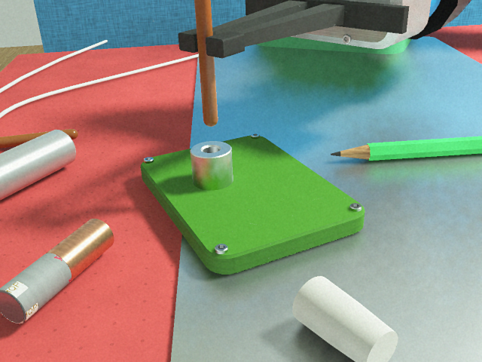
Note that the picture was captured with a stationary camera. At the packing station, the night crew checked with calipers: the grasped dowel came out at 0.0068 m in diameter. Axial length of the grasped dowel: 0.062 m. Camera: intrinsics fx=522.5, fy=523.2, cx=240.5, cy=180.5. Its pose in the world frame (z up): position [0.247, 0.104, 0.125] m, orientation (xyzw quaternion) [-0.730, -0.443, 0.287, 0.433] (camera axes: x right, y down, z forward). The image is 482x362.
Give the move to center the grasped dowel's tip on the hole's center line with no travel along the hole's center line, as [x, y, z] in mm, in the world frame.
[2.5, -1.9, 0.0]
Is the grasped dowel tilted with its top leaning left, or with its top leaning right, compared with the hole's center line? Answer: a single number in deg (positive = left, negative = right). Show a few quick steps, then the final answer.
Lower end at x=211, y=126
50 mm back along its center line: x=203, y=15
If it were straight, that would be at x=203, y=15
The difference has a component of 0.2 px left
At about 2.37 px/mm, that's 0.2 / 2.37 = 0.1 mm
Its top leans asin(0.1 / 50) = 0° that way
Final answer: 0
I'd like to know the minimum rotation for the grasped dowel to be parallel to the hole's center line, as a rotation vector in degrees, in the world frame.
[0, 0, 0]
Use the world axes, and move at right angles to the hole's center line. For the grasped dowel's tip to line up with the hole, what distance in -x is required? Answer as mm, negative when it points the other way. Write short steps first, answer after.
Move right ≈ -0.8 mm, along [0.37, 0.93, 0.00]
Move away from the camera ≈ -3.0 mm, along [-0.93, 0.37, 0.00]
x: -0.8 × 0.37 + -3.0 × -0.93 = 2.5 mm
Final answer: -2.5
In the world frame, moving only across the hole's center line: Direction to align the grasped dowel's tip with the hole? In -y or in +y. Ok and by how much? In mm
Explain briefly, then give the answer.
Move right ≈ -0.8 mm, along [0.37, 0.93, 0.00]
Move away from the camera ≈ -3.0 mm, along [-0.93, 0.37, 0.00]
y: -0.8 × 0.93 + -3.0 × 0.37 = -1.9 mm
Final answer: 1.9 mm -y
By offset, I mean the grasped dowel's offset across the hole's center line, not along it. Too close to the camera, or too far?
Too far.
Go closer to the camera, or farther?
Closer.
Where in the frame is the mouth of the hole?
x=210, y=148
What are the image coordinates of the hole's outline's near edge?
x=211, y=152
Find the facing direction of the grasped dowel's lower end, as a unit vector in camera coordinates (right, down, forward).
[0.04, 0.88, 0.47]
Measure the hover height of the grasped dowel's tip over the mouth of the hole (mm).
10.2
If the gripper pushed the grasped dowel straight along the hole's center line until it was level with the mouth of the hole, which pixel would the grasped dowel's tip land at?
x=212, y=146
